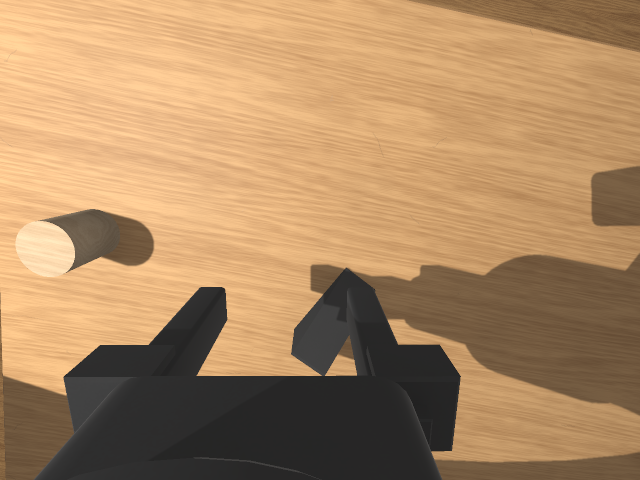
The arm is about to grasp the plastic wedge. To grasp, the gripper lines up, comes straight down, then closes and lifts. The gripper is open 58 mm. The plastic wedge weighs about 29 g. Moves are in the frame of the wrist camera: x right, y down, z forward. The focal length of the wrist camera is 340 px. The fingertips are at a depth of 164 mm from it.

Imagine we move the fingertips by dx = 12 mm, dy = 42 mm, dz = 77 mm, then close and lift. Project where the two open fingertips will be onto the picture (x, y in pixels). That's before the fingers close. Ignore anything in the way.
[274, 343] and [355, 343]

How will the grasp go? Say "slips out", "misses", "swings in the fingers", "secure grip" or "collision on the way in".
secure grip
